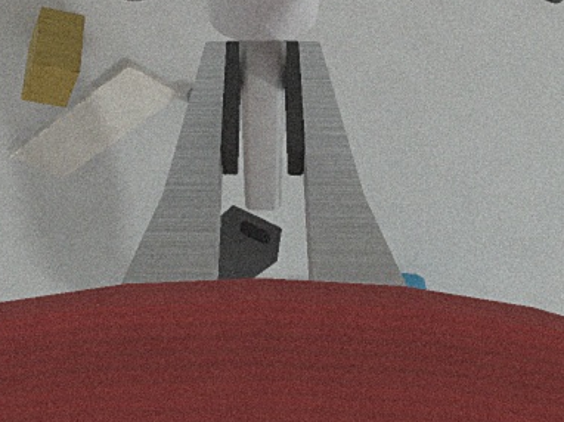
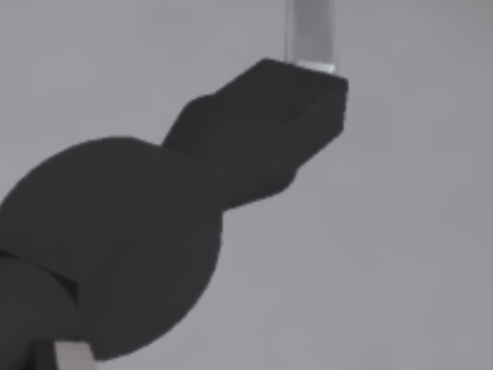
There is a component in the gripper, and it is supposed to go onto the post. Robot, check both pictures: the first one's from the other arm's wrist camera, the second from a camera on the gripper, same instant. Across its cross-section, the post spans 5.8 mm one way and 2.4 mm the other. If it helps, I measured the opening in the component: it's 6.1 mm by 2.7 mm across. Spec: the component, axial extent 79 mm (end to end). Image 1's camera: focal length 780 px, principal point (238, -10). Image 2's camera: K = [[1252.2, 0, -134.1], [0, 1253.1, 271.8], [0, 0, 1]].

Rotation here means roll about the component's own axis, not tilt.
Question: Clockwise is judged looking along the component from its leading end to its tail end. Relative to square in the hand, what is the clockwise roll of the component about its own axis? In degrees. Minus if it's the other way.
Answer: +9
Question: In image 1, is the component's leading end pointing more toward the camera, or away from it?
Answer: toward
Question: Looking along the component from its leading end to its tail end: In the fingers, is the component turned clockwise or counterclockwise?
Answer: clockwise
